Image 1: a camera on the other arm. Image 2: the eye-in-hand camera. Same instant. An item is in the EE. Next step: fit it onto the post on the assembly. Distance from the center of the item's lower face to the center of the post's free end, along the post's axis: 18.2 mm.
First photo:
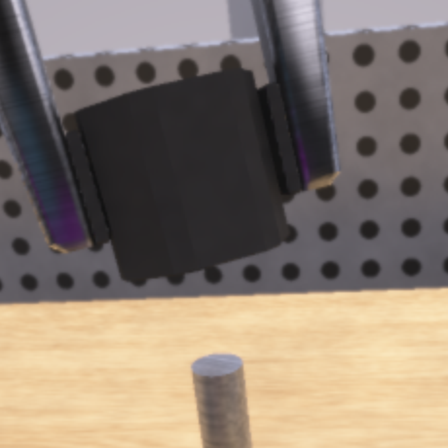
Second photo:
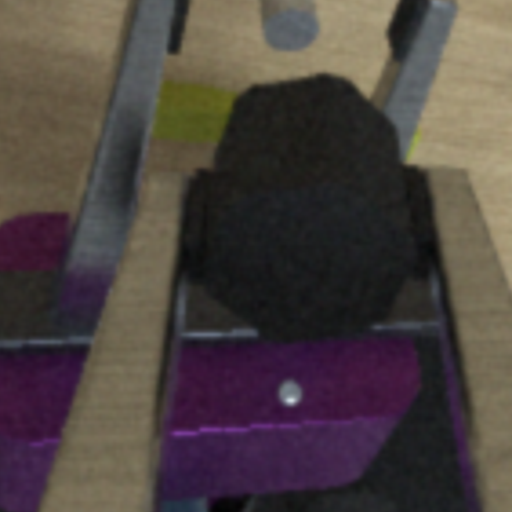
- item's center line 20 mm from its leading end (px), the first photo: [169, 109]

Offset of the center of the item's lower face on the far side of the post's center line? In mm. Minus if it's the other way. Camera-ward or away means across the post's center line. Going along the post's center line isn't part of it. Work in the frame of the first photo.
-4.0

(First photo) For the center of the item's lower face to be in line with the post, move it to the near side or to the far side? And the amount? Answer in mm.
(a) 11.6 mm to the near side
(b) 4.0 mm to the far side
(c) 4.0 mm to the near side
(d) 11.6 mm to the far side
b

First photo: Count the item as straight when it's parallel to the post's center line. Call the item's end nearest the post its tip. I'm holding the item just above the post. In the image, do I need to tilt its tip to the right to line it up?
No

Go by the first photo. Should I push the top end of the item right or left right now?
Right
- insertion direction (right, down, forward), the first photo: [0.09, 0.88, 0.46]
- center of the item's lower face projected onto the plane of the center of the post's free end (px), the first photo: [222, 375]

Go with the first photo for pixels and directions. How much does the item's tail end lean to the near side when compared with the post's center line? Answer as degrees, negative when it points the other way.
-12

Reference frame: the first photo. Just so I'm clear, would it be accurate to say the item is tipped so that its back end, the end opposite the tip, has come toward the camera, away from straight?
No
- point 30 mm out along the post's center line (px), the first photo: [191, 165]
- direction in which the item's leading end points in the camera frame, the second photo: [-0.01, -0.53, 0.85]
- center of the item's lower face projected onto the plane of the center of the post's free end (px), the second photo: [291, 52]
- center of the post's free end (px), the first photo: [216, 364]
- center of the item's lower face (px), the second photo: [306, 149]
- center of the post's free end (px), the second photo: [291, 31]
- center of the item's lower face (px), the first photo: [207, 258]
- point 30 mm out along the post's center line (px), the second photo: [317, 201]

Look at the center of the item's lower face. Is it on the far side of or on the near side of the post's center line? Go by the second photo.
far side

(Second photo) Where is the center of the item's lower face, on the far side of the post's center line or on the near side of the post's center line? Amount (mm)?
far side, 4.0 mm
